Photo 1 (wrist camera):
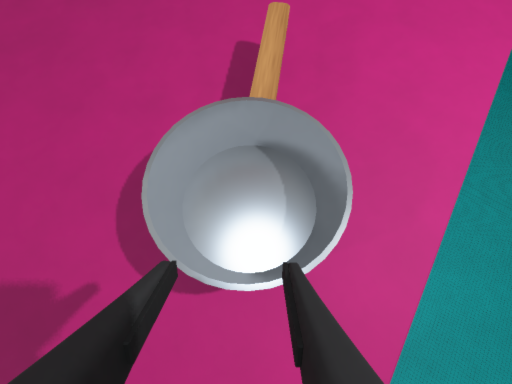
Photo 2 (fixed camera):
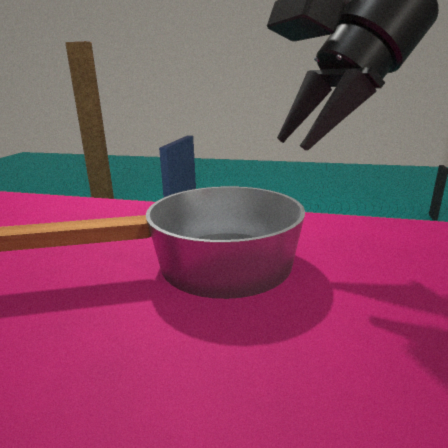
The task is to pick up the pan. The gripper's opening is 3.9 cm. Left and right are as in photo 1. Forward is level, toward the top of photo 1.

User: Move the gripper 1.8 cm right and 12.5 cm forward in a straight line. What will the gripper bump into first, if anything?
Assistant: Nothing
